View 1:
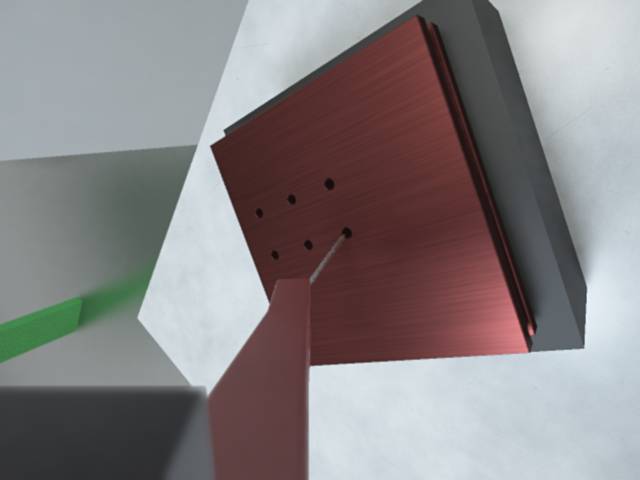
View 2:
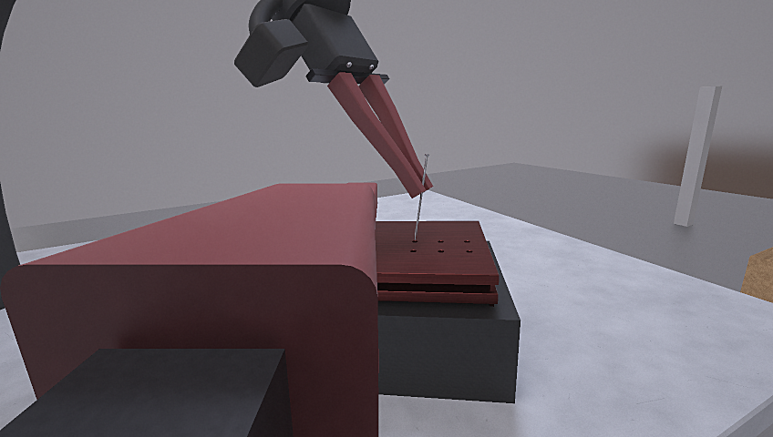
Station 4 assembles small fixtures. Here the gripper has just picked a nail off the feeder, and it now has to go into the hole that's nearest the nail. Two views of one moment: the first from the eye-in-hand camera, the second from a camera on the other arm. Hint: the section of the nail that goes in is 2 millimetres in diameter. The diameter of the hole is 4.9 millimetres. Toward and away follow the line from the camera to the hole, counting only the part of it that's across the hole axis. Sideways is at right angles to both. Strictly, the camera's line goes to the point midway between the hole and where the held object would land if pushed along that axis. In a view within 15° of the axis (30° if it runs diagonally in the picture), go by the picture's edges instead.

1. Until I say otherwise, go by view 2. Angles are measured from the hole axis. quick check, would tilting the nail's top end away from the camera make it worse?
yes

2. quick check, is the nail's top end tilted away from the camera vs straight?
yes

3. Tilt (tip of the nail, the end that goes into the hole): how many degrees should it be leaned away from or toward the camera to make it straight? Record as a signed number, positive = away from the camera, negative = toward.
22°

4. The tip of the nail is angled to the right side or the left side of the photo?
It is angled to the left side.

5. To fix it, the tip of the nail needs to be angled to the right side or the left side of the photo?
It needs to be angled to the right side.
